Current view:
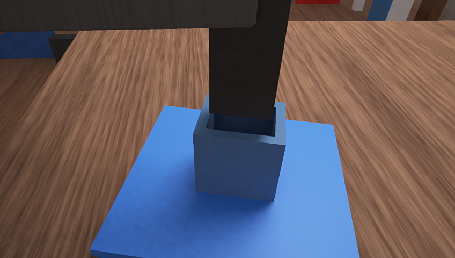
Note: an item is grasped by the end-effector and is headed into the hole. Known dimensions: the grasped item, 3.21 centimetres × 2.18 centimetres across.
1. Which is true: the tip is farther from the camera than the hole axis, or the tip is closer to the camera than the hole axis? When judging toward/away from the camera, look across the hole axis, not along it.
Closer
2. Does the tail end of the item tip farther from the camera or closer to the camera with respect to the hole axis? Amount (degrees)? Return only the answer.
0.0°
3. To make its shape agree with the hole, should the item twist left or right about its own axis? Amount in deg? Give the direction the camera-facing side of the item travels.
0.0°
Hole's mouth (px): (242, 117)
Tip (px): (242, 105)
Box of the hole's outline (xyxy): [205, 100, 276, 136]
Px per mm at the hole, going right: 1.8
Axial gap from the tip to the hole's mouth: 9 mm
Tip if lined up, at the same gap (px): (243, 103)
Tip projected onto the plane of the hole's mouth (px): (241, 119)
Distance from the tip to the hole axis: 2 mm
